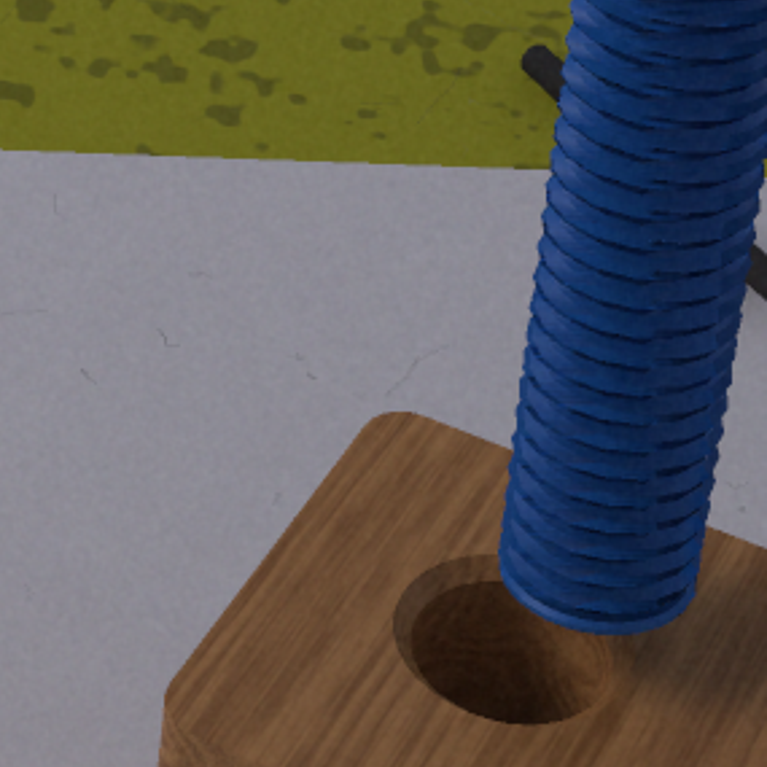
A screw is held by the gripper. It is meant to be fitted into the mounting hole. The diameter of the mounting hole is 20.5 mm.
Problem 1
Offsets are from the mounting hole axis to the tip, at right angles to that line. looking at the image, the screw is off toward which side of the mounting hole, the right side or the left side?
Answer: the right side
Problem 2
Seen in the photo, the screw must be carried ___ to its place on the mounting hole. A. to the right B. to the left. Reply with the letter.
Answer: B
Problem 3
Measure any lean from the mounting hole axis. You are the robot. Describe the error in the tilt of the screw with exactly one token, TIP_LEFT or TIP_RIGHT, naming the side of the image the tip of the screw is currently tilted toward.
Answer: TIP_RIGHT
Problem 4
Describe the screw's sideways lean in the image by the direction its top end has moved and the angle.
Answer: Left, 2°
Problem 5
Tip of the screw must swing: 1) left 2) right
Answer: 1
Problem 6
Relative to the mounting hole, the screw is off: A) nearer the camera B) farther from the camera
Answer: B
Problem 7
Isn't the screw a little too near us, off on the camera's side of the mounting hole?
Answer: No
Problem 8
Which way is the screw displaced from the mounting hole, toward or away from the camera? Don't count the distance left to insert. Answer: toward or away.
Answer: away
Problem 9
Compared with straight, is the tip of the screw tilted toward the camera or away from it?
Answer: The tip is tilted 6° toward the camera.
